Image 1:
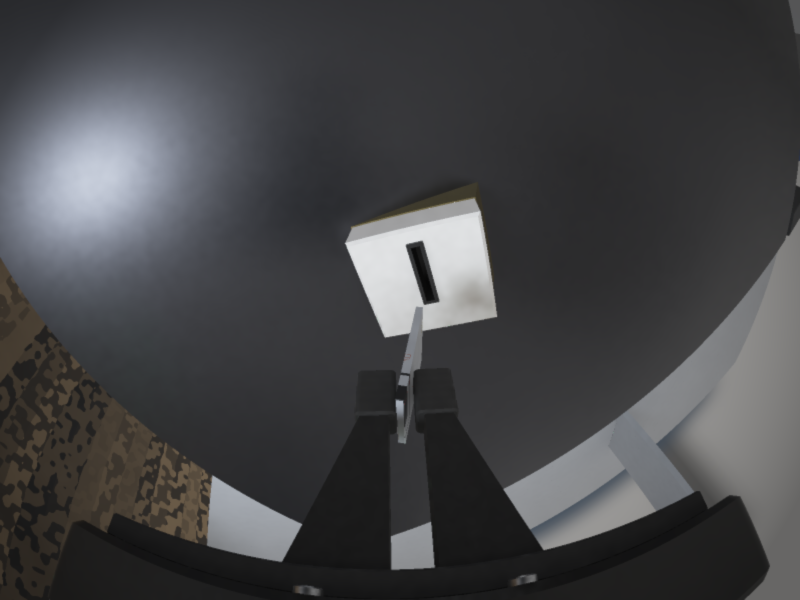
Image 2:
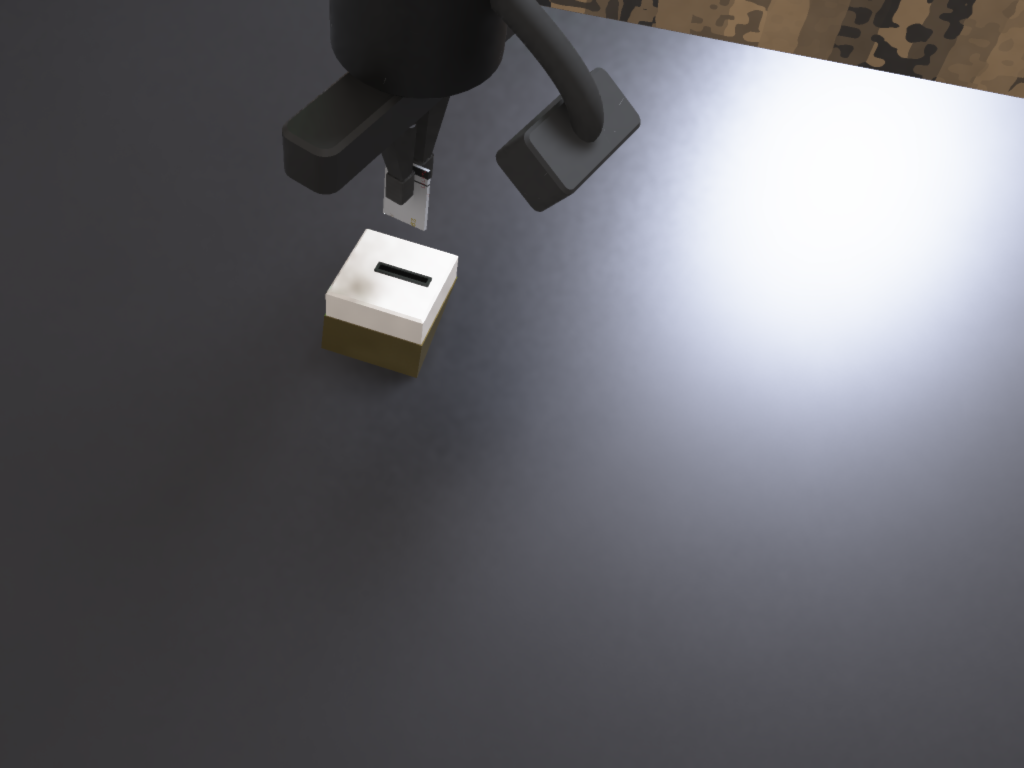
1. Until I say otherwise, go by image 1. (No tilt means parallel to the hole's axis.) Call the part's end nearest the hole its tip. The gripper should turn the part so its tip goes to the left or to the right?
So the tip goes to the left.
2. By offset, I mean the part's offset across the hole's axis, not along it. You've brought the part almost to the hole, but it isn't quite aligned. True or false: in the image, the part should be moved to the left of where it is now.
False
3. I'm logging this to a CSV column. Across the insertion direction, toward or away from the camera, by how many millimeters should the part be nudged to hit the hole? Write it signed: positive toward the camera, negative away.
1.9
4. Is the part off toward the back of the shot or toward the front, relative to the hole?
Toward the back
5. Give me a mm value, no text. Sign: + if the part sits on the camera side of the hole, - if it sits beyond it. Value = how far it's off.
-1.9
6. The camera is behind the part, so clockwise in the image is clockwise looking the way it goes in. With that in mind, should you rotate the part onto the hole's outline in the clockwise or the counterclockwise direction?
Rotate it in the counterclockwise direction.
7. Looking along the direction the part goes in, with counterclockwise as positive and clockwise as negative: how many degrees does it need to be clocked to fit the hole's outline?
15°
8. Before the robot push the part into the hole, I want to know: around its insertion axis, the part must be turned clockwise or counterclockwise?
Counterclockwise
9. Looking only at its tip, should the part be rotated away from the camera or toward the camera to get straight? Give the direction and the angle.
Away from the camera, 5°
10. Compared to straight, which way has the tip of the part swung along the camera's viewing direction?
Toward the camera
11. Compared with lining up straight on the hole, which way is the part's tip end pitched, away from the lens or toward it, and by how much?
Toward the lens, 5°
